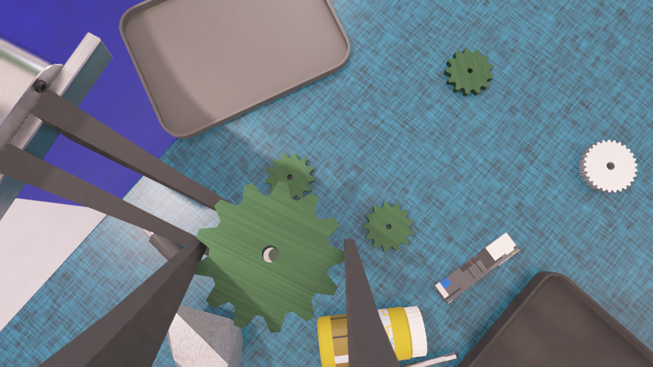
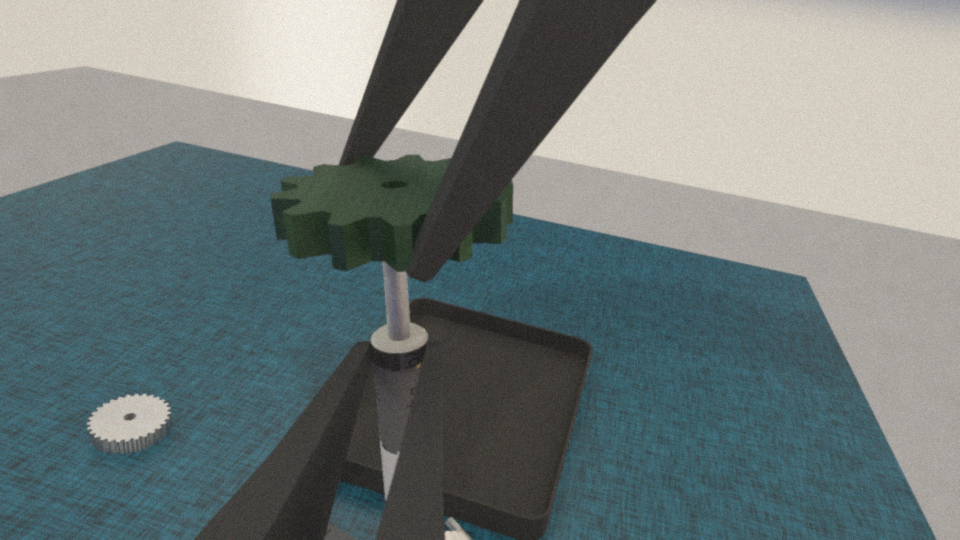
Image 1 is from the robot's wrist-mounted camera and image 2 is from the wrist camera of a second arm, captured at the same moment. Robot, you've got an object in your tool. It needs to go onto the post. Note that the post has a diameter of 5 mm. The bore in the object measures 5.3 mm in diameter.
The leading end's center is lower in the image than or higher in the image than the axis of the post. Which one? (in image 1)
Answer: Lower
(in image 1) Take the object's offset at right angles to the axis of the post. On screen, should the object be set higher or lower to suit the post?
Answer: higher
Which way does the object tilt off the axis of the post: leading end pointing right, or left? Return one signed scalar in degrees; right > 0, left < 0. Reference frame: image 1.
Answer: -1
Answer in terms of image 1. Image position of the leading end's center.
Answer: (271, 255)
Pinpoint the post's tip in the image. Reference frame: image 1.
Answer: (275, 255)
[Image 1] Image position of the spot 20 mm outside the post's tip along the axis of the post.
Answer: (271, 249)
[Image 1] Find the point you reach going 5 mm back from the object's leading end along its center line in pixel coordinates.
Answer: (270, 254)
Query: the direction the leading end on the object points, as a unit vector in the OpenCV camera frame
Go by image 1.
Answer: [-0.08, 0.23, 0.97]
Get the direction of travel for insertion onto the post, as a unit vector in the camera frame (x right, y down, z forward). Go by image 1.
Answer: [-0.06, 0.23, 0.97]
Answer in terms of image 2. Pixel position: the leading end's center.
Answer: (396, 224)
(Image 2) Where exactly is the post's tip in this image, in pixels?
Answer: (394, 256)
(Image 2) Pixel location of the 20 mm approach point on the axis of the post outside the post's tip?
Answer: (387, 163)
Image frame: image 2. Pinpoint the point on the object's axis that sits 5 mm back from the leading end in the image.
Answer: (395, 200)
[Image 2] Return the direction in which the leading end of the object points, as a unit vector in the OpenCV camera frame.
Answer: [0.01, 0.91, 0.42]
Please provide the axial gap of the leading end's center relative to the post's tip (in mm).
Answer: 7.5 mm
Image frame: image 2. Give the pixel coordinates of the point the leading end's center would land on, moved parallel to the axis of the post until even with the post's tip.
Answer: (399, 257)
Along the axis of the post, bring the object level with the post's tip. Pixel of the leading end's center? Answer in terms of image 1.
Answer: (273, 257)
